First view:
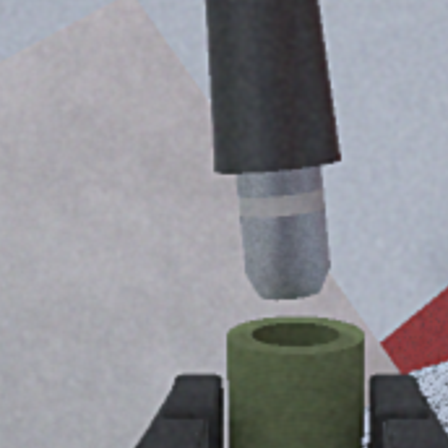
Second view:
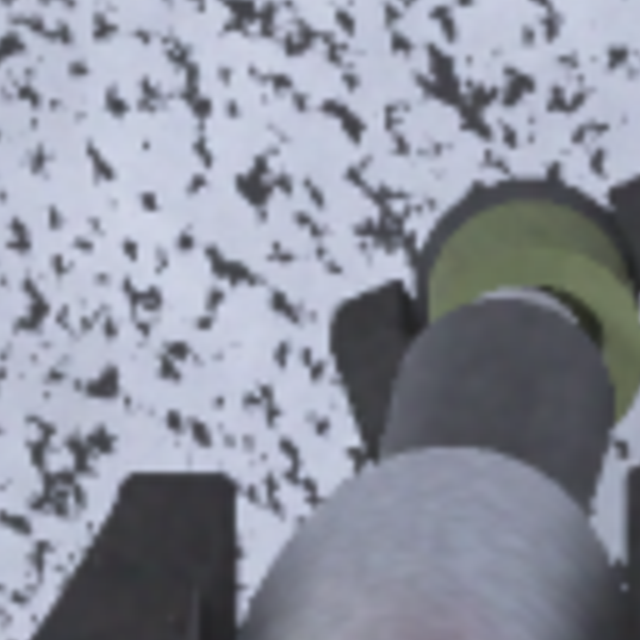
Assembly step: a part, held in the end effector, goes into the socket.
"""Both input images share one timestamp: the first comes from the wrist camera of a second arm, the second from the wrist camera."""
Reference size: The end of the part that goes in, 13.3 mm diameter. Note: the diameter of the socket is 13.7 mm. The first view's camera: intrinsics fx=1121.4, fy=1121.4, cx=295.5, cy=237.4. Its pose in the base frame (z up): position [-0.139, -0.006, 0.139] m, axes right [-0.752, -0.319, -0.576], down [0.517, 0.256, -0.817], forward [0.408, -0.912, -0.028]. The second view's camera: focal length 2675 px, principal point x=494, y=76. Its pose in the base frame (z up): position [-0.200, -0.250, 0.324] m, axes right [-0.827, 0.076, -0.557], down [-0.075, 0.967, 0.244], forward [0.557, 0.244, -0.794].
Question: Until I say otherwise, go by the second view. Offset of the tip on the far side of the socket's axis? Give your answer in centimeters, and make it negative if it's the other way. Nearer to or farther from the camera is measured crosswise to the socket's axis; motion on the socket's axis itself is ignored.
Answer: -0.26
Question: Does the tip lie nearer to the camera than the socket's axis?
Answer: yes
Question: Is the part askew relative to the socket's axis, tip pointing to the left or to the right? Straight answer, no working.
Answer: right
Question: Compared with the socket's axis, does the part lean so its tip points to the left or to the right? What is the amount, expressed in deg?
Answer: 6 degrees right
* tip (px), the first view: x=290, y=293
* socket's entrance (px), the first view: x=295, y=334
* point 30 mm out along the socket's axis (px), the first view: x=295, y=139
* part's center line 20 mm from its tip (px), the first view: x=277, y=165
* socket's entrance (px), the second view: x=537, y=354
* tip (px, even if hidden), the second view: x=519, y=346
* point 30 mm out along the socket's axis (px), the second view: x=552, y=447
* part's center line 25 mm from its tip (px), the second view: x=500, y=422
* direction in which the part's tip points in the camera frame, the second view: [0.08, -0.16, 0.98]
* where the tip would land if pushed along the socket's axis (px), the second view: x=517, y=330
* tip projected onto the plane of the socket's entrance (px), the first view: x=290, y=328
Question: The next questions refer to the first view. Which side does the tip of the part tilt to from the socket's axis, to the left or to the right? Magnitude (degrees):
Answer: 5 degrees right
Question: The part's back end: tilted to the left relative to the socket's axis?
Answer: yes
